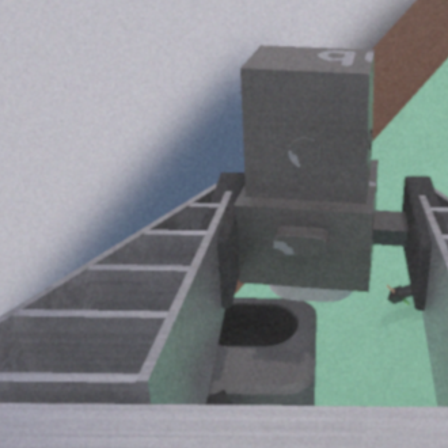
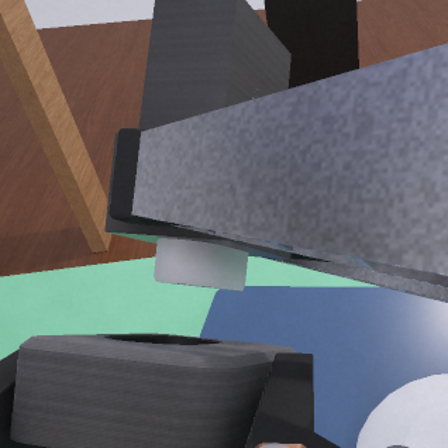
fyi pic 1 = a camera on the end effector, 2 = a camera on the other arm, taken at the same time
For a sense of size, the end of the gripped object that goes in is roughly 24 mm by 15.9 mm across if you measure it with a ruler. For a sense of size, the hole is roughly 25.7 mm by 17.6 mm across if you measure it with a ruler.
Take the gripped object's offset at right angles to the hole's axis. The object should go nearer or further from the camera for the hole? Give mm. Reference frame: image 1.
Nearer, 0.9 mm.

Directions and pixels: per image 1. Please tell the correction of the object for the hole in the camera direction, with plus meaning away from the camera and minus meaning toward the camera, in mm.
-0.9 mm

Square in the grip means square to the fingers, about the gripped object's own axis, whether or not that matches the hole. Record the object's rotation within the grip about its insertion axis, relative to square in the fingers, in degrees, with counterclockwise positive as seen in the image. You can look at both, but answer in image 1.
-6°

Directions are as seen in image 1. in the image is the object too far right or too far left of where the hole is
too far right

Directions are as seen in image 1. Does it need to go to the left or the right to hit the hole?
left

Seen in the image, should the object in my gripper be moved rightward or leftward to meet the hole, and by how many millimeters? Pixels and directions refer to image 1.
Leftward, 17.0 mm

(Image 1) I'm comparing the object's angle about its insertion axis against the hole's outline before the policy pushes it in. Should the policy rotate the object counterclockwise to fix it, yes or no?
Yes.
